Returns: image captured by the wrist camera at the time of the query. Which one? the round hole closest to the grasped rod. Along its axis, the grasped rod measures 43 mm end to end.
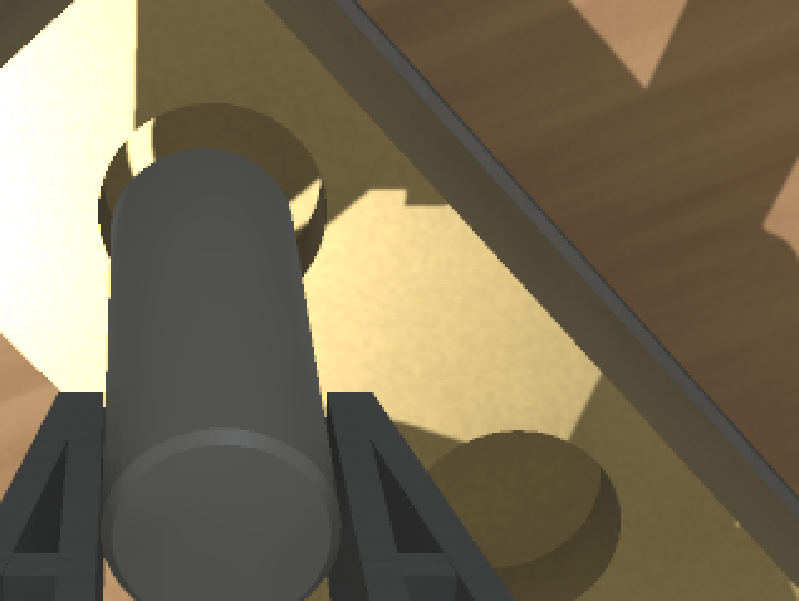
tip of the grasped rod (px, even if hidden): [202, 229]
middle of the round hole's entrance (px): [212, 213]
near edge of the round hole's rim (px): [211, 102]
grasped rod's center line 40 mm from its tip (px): [219, 508]
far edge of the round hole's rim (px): [212, 319]
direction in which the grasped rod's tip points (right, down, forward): [0.00, -0.46, 0.89]
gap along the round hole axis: 2.1 mm
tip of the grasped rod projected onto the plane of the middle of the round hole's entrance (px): [202, 220]
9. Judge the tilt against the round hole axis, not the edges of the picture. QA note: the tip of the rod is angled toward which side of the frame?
Left
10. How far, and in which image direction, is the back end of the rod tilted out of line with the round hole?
2° to the right
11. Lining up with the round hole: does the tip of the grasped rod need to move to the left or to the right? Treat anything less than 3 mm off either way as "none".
none
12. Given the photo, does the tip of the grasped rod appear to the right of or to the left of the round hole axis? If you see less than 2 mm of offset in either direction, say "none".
none
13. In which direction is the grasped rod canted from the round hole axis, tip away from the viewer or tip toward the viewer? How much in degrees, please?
toward, 5°
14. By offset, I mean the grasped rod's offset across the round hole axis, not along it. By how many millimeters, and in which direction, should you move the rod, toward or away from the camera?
0.6 mm toward the camera
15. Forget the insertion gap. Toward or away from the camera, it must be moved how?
Toward the camera
